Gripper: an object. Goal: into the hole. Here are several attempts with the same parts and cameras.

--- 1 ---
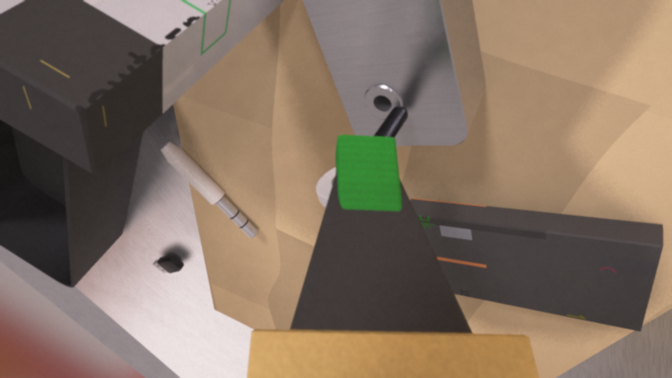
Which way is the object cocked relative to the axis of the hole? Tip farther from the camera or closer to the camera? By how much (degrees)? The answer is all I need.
farther, 10°
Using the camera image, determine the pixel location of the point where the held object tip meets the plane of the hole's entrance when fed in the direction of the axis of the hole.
(401, 110)
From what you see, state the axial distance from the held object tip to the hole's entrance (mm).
1.3 mm

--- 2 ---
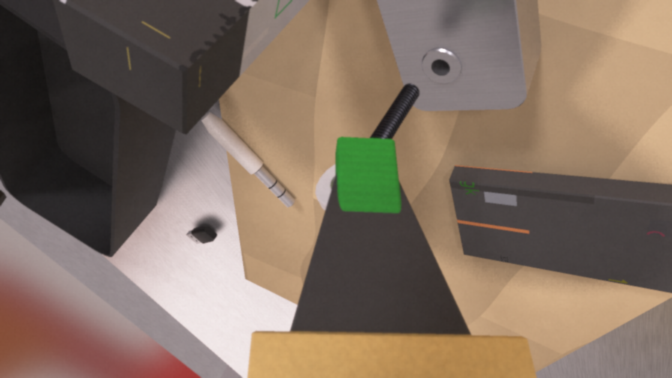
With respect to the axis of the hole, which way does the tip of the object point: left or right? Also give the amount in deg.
right, 3°
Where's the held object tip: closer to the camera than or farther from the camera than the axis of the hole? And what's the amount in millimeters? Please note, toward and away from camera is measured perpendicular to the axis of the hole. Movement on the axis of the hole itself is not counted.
closer, 1.3 mm
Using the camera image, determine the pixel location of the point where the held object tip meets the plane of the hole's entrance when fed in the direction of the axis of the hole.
(429, 57)
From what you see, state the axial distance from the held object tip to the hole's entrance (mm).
15.6 mm

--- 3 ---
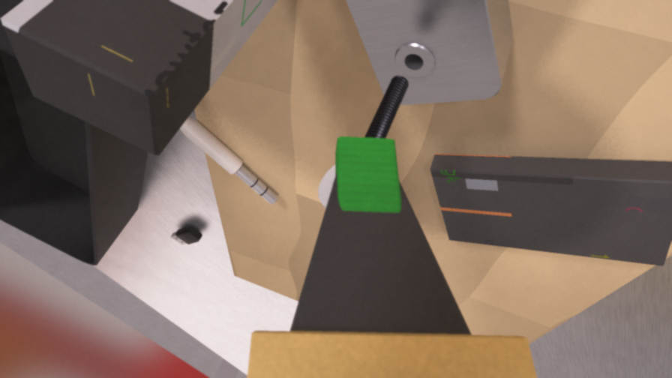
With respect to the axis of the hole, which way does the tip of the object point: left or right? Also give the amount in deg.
right, 1°
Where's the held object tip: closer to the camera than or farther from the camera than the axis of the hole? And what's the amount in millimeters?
closer, 2.3 mm
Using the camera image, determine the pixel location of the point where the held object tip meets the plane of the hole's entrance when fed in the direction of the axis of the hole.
(412, 54)
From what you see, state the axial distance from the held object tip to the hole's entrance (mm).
12.3 mm

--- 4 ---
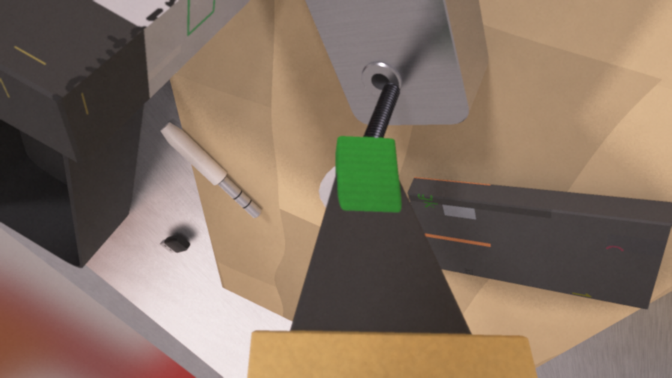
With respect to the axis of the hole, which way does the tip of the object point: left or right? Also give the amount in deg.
left, 5°
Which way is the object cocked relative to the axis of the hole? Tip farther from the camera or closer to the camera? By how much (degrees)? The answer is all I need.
farther, 5°
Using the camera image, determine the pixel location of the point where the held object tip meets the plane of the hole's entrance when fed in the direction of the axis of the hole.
(393, 87)
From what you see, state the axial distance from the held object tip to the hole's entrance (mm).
1.3 mm

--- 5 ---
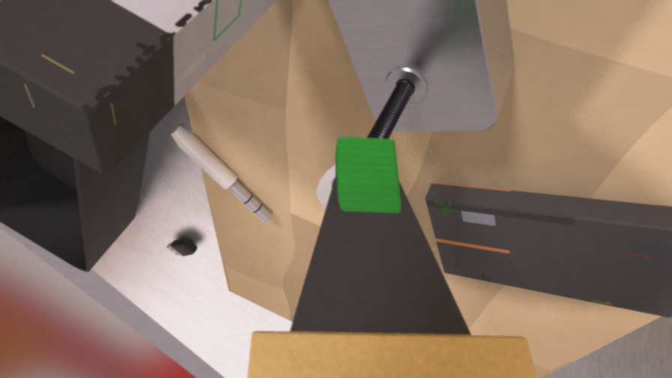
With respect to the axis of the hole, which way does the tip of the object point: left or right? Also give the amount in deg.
0°
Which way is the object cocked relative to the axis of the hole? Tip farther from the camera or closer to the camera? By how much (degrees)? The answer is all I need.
0°
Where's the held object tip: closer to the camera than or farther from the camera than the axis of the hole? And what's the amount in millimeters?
0.0 mm
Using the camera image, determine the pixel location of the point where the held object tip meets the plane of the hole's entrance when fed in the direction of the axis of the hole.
(405, 87)
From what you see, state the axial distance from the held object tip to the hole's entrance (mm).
0.1 mm

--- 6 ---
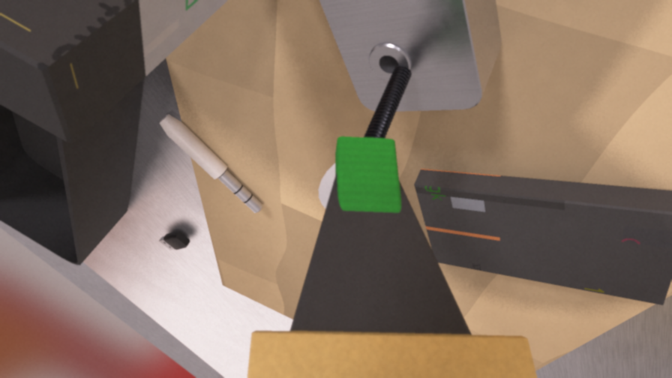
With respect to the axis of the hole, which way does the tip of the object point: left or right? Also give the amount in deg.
left, 5°
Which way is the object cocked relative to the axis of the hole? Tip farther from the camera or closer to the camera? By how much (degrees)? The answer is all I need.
closer, 7°
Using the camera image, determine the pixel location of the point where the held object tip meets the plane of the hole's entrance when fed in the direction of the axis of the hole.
(404, 69)
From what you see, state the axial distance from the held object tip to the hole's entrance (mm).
1.0 mm
